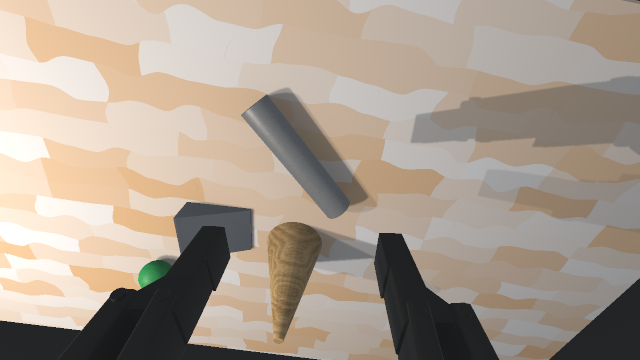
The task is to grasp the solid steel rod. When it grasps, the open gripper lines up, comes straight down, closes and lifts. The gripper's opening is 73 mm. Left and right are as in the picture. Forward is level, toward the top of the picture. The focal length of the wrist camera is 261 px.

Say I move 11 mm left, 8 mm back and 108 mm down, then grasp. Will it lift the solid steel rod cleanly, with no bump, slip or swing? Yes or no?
No

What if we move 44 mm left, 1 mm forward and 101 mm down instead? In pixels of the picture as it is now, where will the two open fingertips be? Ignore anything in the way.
[216, 156] and [303, 159]

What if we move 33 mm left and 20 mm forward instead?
[148, 207] and [307, 213]

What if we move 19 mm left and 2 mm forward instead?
[189, 238] and [337, 244]

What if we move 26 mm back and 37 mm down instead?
[253, 234] and [363, 238]

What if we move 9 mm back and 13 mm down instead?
[239, 239] and [371, 244]

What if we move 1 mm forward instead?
[226, 241] and [375, 247]

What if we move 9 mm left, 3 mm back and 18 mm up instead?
[195, 276] and [361, 283]

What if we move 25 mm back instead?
[235, 278] and [371, 283]
